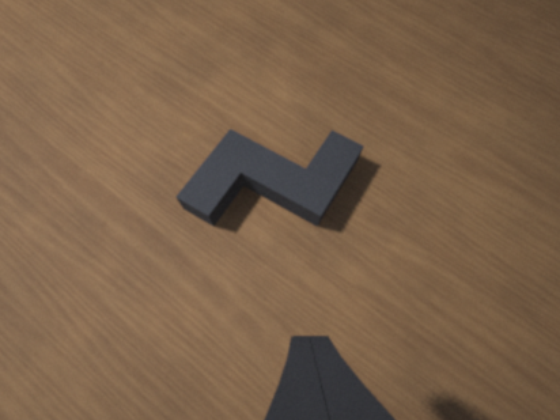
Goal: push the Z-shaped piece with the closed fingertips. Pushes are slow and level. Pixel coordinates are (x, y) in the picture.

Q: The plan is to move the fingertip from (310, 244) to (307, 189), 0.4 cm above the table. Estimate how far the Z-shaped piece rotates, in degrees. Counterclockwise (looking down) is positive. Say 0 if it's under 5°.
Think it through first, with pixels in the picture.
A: In the picture, it goes mostly up.
The center of mass is at (273, 177).
The push's line passes right of the center of mass.
Pushing up, right of the center of mass, turns it counterclockwise.
Answer: 20
